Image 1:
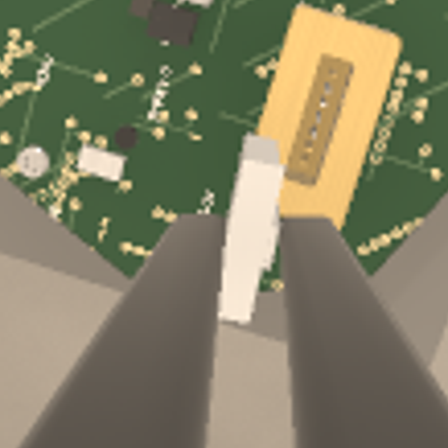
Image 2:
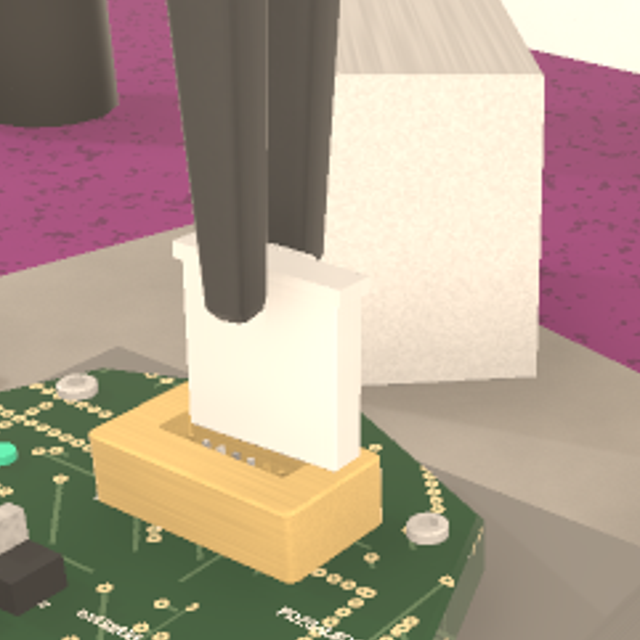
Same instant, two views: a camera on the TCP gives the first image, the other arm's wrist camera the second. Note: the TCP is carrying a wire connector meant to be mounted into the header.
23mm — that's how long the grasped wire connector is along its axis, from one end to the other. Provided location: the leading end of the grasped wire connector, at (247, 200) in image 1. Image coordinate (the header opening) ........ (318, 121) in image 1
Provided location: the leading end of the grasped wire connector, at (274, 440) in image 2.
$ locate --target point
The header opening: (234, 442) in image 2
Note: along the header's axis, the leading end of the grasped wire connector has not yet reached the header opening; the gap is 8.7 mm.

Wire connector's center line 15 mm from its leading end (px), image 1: (246, 227)
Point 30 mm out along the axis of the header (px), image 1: (320, 155)
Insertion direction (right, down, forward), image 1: [0.08, -0.22, 0.97]
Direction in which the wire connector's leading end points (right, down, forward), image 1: [0.02, -0.25, 0.97]
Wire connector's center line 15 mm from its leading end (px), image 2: (272, 323)
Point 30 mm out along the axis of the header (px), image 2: (214, 222)
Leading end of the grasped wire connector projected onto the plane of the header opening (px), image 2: (279, 502)
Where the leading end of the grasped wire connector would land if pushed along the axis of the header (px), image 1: (250, 188)
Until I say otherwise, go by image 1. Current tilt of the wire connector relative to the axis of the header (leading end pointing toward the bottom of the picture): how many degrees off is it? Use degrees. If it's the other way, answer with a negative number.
-1
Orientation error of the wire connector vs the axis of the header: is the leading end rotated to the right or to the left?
Left
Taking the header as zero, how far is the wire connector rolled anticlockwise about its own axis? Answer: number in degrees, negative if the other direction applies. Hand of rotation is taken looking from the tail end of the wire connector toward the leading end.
5
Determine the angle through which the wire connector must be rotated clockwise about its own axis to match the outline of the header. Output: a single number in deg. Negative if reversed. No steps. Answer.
5
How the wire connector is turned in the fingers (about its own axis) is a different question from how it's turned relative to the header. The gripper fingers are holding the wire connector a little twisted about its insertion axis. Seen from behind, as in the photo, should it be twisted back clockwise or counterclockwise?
Counterclockwise
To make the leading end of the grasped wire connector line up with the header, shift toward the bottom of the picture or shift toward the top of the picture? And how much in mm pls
11.1 mm up
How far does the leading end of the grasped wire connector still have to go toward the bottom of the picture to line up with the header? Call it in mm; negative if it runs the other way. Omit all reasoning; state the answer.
-11.1
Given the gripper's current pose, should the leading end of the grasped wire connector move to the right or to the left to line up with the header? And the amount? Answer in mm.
10.7 mm right
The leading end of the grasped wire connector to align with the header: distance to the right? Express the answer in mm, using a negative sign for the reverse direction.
10.7
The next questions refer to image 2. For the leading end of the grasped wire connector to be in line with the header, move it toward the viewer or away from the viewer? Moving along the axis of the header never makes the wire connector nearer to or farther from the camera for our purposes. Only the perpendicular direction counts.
Away
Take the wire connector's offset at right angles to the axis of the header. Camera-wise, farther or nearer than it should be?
Nearer
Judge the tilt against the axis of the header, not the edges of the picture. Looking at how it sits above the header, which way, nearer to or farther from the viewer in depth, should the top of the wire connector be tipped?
Toward the viewer
